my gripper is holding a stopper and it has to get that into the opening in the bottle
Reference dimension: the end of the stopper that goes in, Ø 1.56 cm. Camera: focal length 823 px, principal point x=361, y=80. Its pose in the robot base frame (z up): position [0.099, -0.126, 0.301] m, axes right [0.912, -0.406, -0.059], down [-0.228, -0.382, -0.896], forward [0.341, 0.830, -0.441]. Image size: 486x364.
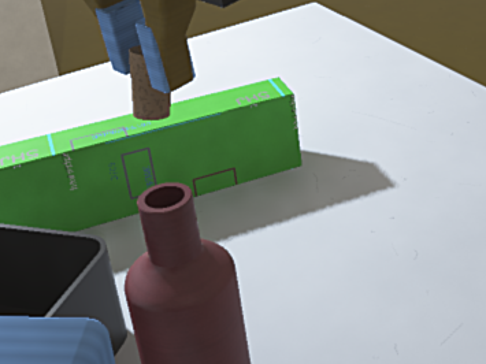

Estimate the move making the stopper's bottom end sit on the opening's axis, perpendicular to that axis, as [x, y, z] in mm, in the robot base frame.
[-1.5, -2.9, 0.0]

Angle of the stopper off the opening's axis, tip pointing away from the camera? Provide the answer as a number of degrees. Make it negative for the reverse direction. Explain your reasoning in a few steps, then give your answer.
If it were straight, the stopper would be seen about 63° from end-on
It's seen about 70° from end-on
Its tail end leans 70 - 63 = 7° away from the camera, so its tip points toward the camera
So: -7

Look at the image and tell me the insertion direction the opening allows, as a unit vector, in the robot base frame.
[0.00, 0.00, -1.00]

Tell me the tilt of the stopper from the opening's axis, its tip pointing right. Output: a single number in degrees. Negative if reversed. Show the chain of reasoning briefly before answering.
Tip at x=151, y=114
10 mm back along its center line: x=151, y=90
If it were straight, that would be at x=147, y=91
The difference has a component of 4.6 px right
At about 2.65 px/mm, that's 4.6 / 2.65 = 1.7 mm
Its tail end leans asin(1.7 / 10) = 10° that way, so its tip points left
So: -10

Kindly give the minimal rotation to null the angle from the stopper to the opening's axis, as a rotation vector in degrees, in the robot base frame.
[6, -11, 0]

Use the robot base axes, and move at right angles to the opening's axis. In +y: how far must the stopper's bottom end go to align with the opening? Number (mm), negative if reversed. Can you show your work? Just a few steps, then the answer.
Move right ≈ -1.2 mm, along [0.99, -0.11, 0.00]
Move away from the camera ≈ -3.0 mm, along [0.11, 0.99, 0.00]
y: -1.2 × -0.11 + -3.0 × 0.99 = -2.8 mm
So: -2.8

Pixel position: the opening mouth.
x=164, y=196

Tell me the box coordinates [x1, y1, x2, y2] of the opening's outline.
[144, 185, 184, 208]

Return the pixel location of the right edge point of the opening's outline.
x=184, y=192

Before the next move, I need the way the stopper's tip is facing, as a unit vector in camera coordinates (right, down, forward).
[-0.07, 0.95, 0.29]

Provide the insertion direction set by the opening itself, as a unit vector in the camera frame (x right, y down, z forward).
[0.06, 0.90, 0.44]

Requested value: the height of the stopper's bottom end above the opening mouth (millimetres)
36.7 mm

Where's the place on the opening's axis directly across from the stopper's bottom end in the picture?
x=149, y=118

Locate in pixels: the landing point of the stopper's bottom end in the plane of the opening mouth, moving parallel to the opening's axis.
x=166, y=192
